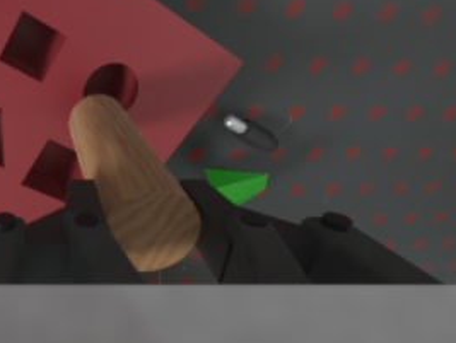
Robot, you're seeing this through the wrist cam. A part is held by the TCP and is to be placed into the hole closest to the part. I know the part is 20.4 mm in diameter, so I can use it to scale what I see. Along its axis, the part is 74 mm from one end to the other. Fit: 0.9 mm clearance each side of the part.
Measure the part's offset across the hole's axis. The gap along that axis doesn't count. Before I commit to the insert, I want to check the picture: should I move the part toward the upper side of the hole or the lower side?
Move it toward the upper side in the picture.
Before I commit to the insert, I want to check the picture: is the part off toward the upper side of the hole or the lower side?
It's off toward the lower side in the picture.
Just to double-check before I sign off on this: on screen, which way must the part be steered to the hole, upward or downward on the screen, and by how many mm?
Upward, 7 mm
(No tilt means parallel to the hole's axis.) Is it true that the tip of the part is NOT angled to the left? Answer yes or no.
yes
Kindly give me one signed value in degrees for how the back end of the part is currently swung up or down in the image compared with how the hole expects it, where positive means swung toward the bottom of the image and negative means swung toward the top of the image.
-4.8°
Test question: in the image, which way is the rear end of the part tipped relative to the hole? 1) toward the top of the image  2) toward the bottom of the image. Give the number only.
1
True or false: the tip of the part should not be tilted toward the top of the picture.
False
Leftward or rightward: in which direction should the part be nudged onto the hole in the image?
Rightward
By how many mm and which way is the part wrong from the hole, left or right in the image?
8 mm left
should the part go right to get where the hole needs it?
yes
